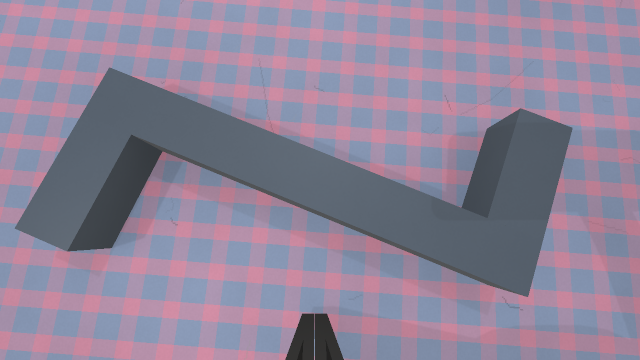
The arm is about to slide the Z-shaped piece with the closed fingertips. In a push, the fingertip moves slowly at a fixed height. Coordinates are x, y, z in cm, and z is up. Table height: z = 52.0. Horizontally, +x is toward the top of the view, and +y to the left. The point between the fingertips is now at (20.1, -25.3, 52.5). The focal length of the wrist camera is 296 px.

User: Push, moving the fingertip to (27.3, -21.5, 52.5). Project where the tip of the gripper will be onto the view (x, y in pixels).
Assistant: (218, 124)

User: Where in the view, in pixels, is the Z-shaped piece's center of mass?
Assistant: (307, 181)

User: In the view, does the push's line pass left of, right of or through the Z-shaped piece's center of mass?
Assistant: Left of it

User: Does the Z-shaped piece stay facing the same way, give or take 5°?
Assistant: No.

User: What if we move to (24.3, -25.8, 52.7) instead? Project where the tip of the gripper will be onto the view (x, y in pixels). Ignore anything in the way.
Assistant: (326, 199)
